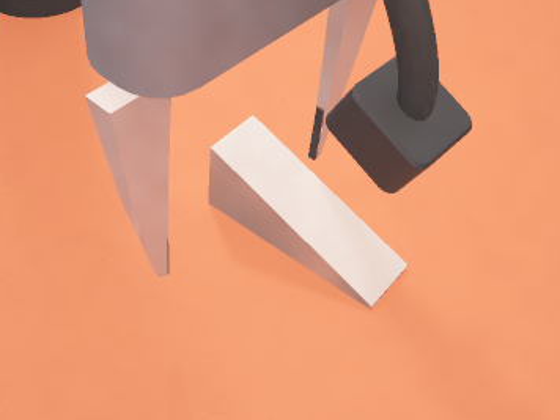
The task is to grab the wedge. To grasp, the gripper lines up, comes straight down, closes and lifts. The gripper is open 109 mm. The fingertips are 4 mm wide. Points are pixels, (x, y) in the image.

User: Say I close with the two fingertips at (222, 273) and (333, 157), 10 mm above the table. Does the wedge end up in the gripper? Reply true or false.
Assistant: true
